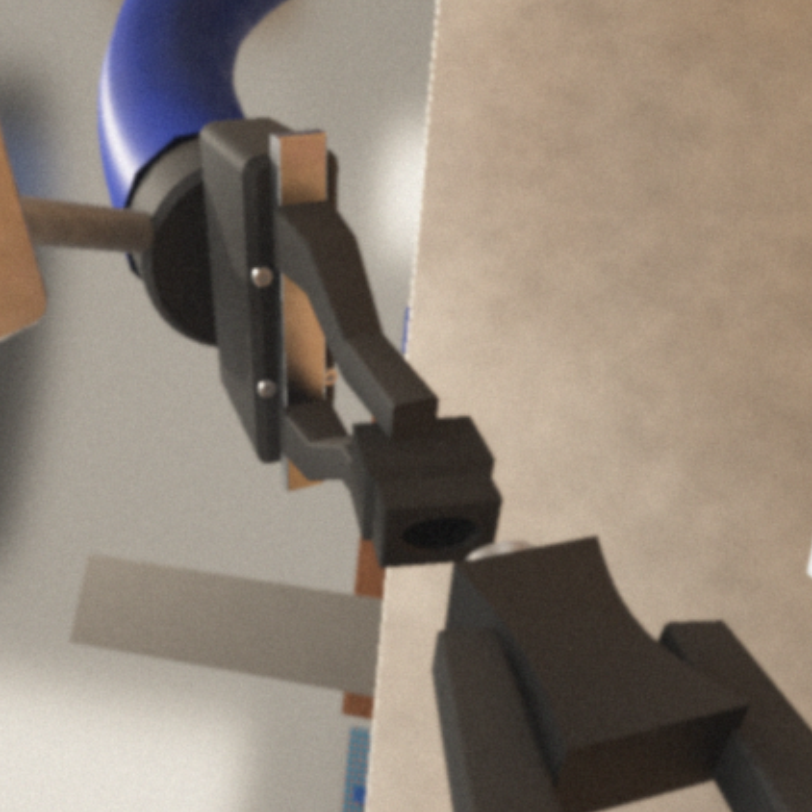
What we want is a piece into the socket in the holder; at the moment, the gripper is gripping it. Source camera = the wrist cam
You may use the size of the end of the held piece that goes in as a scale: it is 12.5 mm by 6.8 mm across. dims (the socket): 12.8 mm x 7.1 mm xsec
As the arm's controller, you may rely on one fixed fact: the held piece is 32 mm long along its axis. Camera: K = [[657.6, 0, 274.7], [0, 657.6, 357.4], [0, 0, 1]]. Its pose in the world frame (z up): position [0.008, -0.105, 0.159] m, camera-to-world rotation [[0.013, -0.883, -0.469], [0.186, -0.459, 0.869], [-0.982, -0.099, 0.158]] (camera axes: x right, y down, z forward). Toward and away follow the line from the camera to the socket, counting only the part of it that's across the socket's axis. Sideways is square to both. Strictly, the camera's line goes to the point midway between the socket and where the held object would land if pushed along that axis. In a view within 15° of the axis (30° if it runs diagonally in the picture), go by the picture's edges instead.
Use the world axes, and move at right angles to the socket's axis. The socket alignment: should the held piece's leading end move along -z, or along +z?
+z
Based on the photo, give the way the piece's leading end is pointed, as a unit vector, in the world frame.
[0.00, 0.92, 0.39]
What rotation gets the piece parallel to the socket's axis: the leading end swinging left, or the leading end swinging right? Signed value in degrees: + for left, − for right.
-8
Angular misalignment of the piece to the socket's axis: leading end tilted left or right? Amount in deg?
Left, 8°
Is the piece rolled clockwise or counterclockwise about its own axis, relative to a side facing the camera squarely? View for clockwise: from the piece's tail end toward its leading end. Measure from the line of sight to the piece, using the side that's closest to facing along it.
Clockwise
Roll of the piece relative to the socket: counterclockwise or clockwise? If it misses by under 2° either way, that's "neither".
neither
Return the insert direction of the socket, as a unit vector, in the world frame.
[0.03, 0.97, 0.26]
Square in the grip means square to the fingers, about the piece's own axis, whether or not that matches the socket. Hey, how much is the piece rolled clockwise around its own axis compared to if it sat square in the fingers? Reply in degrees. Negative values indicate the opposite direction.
0
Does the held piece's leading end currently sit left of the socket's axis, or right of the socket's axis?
Right
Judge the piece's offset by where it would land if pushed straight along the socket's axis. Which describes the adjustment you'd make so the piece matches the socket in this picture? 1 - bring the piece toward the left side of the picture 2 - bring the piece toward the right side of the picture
1
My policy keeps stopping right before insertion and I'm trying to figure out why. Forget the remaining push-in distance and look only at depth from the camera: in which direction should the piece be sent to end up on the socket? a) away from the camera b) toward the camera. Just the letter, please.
a
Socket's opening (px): (440, 536)
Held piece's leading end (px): (499, 557)
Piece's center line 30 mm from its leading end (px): (633, 750)
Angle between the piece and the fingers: 11°
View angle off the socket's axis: 48°
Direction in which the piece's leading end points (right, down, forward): [-0.21, -0.46, 0.86]
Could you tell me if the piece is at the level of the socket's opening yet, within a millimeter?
No
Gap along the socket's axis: 10.5 mm
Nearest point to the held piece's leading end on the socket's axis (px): (460, 585)
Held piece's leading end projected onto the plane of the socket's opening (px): (475, 509)
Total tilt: 8°
